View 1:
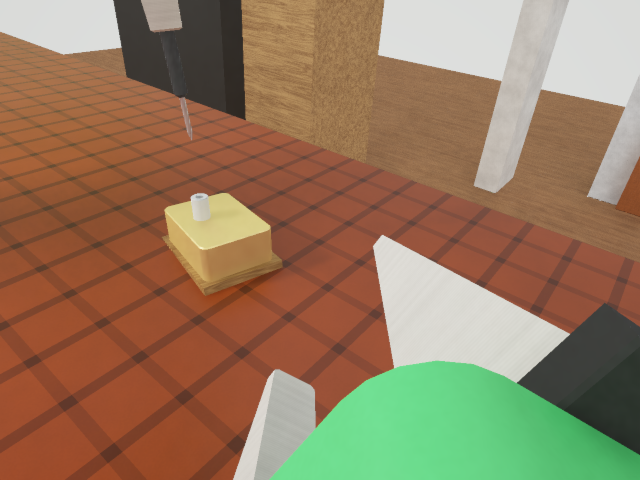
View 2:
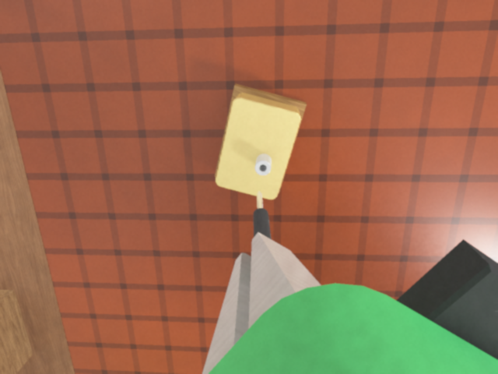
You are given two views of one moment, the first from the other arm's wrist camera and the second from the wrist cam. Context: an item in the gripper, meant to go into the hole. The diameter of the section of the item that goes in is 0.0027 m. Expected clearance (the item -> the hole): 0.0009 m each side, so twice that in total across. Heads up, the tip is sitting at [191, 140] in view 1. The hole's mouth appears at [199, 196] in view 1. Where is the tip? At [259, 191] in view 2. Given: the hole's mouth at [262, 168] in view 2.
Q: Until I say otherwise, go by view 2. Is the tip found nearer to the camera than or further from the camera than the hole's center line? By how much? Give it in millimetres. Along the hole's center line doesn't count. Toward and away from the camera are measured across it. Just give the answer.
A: 0.6 mm further

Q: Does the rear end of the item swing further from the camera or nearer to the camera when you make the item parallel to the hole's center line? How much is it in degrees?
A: 1° nearer
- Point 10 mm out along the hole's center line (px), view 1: [197, 180]
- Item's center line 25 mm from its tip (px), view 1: [181, 93]
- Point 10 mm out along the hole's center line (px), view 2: [262, 174]
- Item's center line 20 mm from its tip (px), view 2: [260, 209]
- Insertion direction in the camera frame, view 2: [0.09, -0.39, 0.92]
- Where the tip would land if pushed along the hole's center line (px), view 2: [262, 169]
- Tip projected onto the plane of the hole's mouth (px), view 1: [199, 196]
